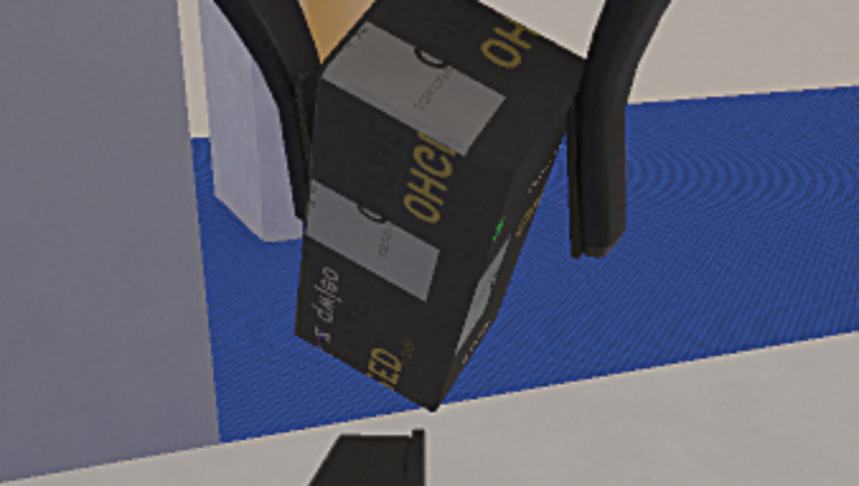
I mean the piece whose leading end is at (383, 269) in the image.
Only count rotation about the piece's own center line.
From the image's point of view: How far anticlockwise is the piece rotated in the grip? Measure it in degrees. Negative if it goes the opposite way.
-27.4
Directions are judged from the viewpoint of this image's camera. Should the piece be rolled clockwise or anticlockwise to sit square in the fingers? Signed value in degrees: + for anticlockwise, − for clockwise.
27.4
